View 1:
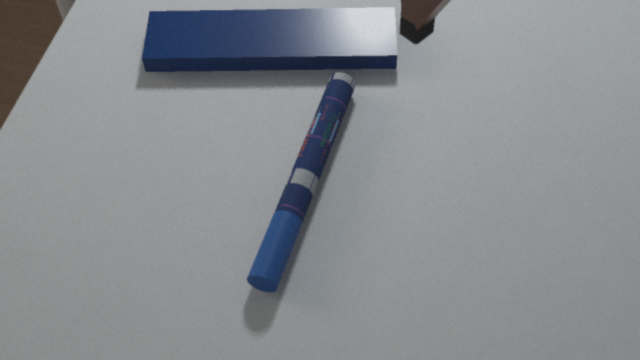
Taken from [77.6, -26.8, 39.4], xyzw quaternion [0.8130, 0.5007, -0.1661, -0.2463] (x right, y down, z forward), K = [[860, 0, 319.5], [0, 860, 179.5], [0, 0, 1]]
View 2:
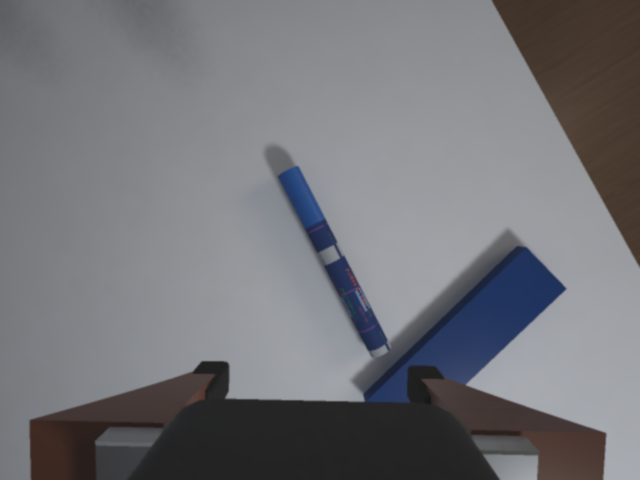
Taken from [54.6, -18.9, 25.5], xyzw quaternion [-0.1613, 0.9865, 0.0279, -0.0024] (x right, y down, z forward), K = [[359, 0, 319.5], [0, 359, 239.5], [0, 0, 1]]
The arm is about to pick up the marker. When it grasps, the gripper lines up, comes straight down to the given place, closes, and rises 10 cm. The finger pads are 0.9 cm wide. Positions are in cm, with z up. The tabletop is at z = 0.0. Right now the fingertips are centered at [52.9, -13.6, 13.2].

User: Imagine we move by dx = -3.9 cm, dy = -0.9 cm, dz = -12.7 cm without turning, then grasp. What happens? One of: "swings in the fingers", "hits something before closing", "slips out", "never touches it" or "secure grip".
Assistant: secure grip

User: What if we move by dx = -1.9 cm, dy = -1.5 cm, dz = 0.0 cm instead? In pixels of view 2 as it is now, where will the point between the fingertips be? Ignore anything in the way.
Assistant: [385, 355]

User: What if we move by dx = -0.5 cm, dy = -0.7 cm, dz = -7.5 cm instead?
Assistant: [331, 311]

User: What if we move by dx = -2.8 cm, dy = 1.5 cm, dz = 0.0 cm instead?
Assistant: [379, 444]

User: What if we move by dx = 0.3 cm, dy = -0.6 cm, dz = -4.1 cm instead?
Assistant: [316, 325]

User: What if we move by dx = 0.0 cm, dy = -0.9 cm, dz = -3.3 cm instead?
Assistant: [325, 327]

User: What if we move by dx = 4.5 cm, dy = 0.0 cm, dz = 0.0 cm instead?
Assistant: [194, 338]
